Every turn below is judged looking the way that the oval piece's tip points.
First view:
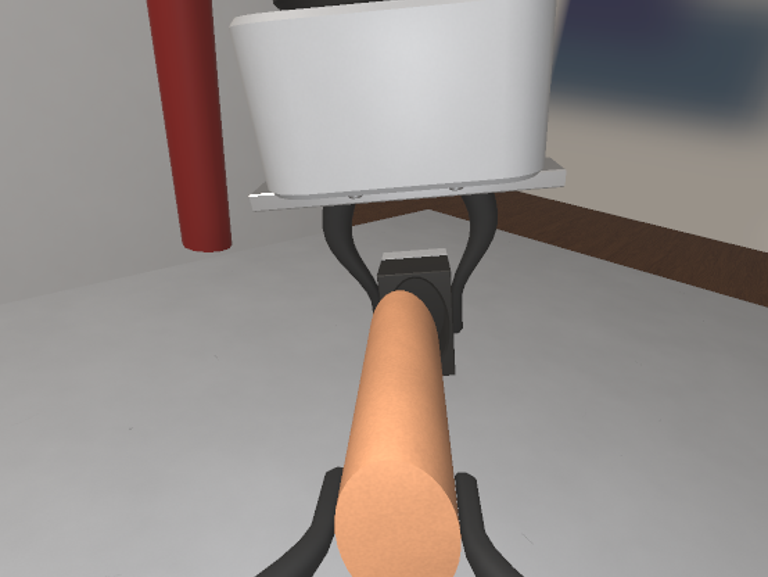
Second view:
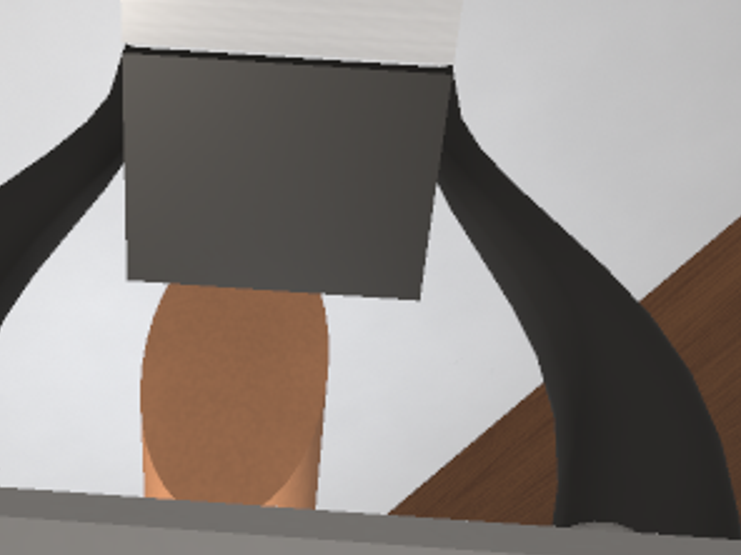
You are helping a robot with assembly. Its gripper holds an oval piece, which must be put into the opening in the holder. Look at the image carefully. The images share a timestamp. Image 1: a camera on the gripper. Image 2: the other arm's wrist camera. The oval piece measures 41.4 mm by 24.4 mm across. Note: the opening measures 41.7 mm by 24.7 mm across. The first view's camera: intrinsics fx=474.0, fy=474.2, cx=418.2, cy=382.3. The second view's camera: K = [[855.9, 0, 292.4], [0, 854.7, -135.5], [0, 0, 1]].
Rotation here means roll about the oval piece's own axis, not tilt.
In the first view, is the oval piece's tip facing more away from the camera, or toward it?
away

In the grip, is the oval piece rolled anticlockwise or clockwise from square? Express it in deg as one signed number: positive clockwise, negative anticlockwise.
-8.6
